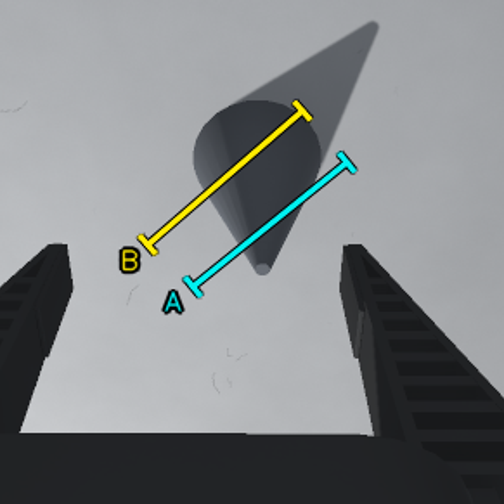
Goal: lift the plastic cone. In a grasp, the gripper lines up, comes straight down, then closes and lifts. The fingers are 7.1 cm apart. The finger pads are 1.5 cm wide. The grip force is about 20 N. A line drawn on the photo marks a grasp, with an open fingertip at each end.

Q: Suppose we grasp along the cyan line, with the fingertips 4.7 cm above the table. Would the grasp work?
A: Yes
